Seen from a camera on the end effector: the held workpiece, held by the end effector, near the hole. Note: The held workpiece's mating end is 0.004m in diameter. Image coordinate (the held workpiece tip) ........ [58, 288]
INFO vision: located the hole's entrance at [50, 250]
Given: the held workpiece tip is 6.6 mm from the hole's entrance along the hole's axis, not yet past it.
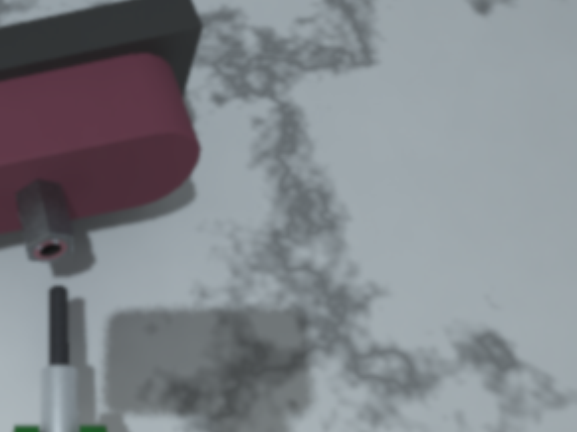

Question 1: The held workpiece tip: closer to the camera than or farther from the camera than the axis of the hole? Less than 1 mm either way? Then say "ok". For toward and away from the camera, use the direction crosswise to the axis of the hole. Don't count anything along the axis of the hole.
Farther
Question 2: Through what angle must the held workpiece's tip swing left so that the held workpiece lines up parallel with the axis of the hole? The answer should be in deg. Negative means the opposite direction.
10
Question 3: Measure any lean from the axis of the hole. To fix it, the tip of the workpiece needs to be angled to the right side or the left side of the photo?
It needs to be angled to the left side.
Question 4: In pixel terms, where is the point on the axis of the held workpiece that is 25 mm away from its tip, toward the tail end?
[59, 406]
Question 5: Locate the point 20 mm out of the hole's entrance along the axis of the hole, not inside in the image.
[70, 339]
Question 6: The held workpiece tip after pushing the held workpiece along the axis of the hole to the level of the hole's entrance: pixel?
[52, 261]
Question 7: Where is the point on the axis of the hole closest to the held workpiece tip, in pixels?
[56, 278]
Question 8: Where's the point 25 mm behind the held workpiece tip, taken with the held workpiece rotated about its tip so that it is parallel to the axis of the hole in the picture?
[83, 403]
